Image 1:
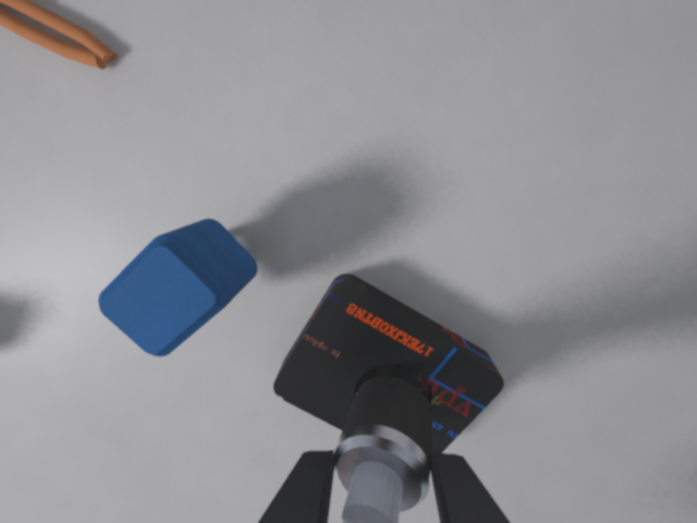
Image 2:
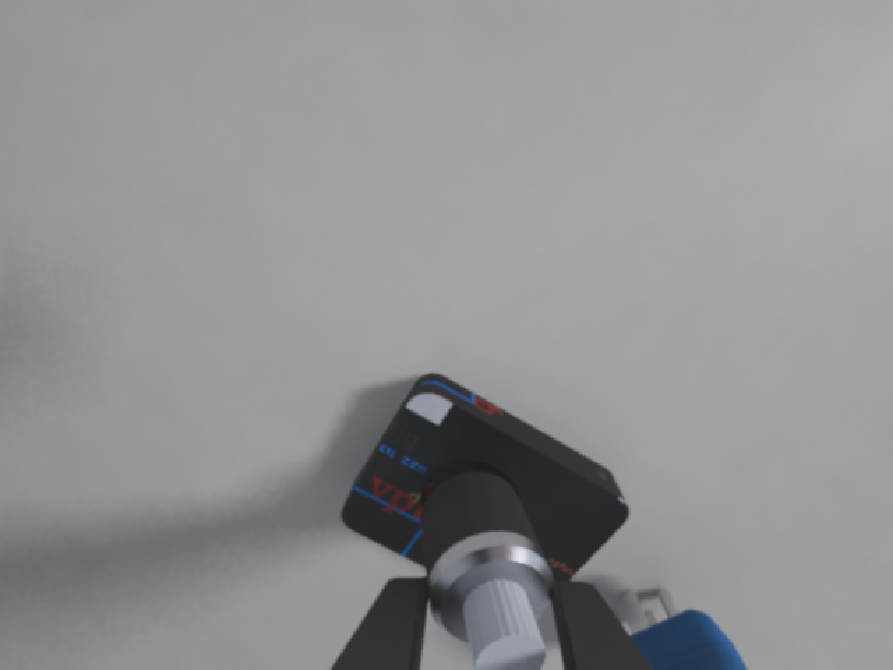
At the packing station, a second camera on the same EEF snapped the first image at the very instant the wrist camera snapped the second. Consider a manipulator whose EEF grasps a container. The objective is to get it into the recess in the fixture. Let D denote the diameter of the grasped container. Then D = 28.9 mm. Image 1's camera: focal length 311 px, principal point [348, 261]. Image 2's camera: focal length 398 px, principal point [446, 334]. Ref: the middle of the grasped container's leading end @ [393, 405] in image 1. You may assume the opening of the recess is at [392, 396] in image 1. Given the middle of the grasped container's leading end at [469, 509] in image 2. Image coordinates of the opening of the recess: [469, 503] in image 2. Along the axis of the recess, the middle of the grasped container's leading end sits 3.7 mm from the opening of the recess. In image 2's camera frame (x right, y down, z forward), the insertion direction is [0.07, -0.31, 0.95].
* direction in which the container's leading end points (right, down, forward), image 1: [0.28, -0.31, 0.91]
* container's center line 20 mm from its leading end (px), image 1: [383, 451]
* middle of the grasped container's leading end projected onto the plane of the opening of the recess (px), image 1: [392, 398]

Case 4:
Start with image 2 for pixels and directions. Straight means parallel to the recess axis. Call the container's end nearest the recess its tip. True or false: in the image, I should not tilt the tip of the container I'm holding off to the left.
True
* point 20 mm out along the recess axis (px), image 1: [396, 440]
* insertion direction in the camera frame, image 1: [0.07, -0.31, 0.95]
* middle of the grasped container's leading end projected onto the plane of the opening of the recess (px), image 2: [469, 500]
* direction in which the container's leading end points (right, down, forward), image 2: [-0.14, -0.30, 0.94]

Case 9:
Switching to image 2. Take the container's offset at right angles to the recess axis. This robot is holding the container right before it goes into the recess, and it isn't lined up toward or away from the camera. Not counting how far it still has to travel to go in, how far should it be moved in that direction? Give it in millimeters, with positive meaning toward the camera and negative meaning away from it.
-0.9 mm

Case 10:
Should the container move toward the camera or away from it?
away
